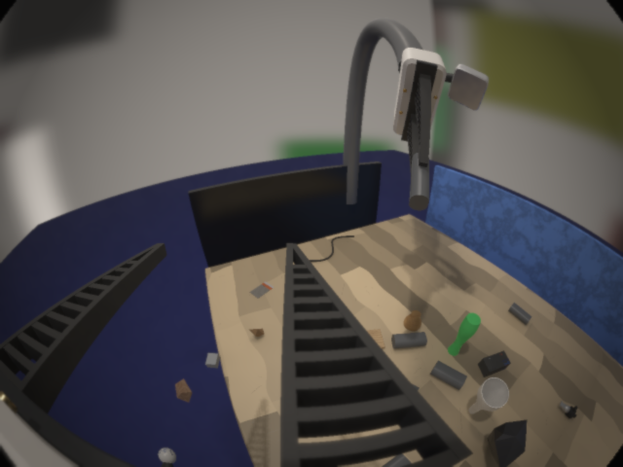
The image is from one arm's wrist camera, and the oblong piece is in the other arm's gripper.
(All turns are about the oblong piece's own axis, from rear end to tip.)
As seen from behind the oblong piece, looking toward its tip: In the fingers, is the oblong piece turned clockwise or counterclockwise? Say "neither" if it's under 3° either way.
clockwise
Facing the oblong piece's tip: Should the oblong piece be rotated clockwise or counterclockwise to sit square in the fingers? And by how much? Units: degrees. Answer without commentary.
clockwise, 7°
